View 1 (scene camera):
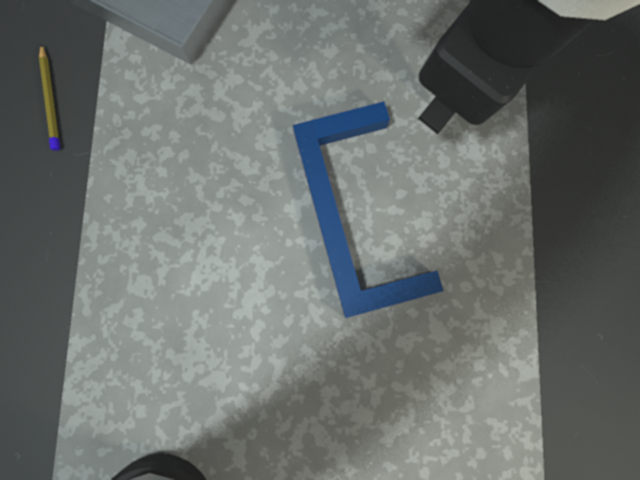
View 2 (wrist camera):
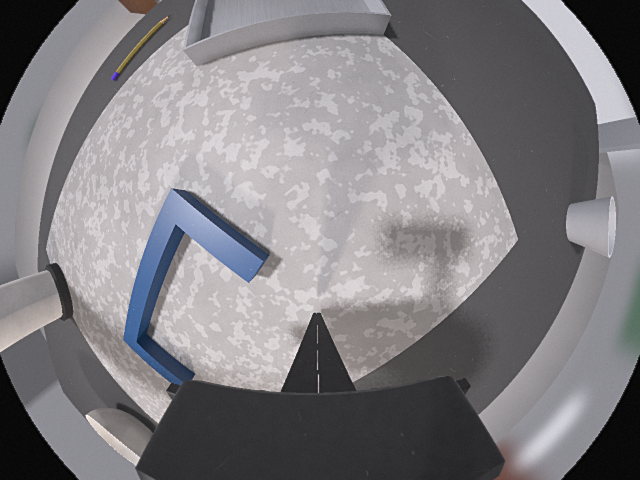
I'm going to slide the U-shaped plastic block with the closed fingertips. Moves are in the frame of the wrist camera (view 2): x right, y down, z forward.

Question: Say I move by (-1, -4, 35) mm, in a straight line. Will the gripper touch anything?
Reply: Yes

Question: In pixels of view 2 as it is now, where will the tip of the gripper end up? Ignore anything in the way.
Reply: (316, 295)

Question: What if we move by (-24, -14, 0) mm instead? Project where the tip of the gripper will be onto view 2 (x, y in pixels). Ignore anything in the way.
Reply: (281, 293)

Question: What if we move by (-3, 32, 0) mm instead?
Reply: (312, 355)

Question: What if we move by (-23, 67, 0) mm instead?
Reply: (288, 390)

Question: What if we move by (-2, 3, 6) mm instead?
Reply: (314, 315)

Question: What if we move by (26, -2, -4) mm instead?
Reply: (356, 313)

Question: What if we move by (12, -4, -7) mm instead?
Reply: (336, 312)
